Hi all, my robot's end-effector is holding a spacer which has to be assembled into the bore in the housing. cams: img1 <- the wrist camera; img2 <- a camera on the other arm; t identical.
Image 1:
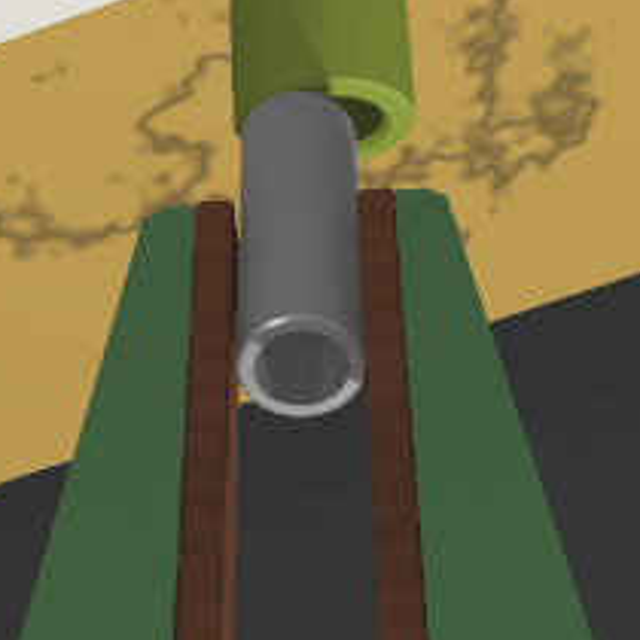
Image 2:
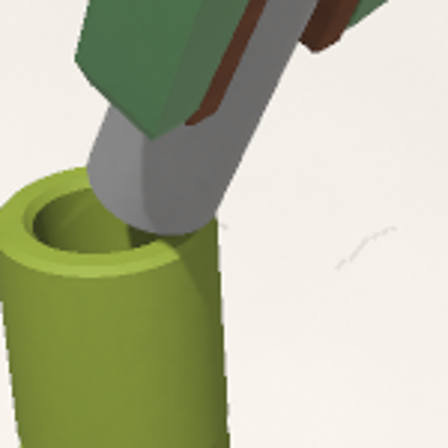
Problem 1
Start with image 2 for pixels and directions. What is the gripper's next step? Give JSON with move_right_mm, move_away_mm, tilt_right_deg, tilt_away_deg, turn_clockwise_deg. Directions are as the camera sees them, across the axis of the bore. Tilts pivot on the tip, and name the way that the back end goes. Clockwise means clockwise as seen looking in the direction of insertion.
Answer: {"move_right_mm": -2.8, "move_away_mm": 0.4, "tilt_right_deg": -19, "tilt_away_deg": 20, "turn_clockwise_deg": 0}
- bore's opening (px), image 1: (324, 126)
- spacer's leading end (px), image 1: (298, 138)
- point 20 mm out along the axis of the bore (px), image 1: (340, 416)
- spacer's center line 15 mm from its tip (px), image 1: (300, 284)
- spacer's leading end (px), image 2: (154, 181)
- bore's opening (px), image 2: (103, 213)
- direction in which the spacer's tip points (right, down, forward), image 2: [-0.32, 0.57, 0.76]
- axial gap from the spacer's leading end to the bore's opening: 2 mm
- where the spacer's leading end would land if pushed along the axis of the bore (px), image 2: (156, 212)
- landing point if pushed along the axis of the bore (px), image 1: (296, 112)
